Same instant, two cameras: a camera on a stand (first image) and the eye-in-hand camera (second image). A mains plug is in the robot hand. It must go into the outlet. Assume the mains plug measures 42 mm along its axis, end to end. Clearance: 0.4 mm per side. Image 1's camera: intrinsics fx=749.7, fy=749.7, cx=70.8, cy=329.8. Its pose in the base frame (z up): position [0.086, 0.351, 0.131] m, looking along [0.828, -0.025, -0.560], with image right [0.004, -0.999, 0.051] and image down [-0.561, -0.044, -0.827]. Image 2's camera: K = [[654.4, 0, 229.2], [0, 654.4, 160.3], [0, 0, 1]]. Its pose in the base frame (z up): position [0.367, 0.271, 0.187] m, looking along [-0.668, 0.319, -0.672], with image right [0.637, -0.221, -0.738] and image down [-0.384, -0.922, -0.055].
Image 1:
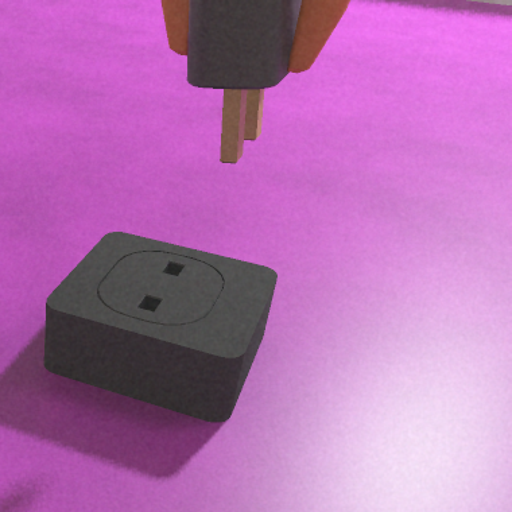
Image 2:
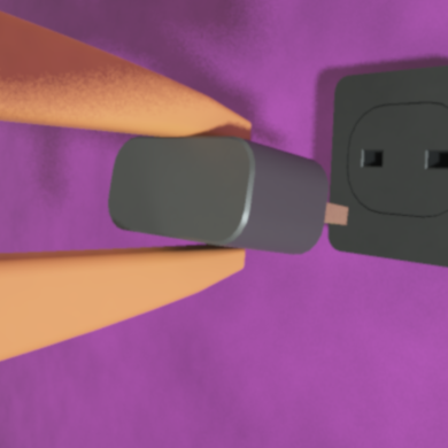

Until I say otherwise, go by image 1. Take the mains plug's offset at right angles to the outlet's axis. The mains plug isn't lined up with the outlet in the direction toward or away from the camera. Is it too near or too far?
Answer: Too near
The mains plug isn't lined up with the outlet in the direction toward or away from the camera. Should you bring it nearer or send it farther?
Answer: Farther
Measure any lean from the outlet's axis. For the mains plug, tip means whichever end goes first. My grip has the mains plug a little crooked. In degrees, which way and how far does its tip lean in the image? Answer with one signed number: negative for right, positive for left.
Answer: -6°
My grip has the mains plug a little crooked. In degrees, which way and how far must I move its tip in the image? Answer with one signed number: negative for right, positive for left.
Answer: 6°
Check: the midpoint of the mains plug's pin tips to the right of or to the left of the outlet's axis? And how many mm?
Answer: 15 mm right
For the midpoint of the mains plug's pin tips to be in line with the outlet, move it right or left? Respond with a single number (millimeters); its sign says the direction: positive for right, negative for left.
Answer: -15
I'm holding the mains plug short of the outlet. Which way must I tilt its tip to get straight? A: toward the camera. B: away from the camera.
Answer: B
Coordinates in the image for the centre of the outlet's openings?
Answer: (161, 284)
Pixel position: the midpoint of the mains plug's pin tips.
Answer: (241, 148)
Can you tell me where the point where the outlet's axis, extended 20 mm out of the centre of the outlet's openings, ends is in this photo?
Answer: (170, 222)
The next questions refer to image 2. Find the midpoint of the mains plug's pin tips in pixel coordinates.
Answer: (299, 211)
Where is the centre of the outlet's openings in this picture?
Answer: (403, 159)
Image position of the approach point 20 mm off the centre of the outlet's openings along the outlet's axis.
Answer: (362, 154)
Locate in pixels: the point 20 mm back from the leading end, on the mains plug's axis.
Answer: (245, 200)
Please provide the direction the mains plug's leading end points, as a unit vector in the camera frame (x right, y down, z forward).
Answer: [0.69, 0.18, 0.71]
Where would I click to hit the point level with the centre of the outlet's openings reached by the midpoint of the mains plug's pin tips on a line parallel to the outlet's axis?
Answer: (400, 212)
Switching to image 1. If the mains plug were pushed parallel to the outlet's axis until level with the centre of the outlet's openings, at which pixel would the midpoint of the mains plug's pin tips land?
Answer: (213, 298)
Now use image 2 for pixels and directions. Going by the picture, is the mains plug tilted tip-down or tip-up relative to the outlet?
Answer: tip-down
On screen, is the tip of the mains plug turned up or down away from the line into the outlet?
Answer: down
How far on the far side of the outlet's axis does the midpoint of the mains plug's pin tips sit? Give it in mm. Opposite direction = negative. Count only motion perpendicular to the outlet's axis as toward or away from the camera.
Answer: 0
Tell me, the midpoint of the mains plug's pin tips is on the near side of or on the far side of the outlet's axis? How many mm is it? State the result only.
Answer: 0 mm
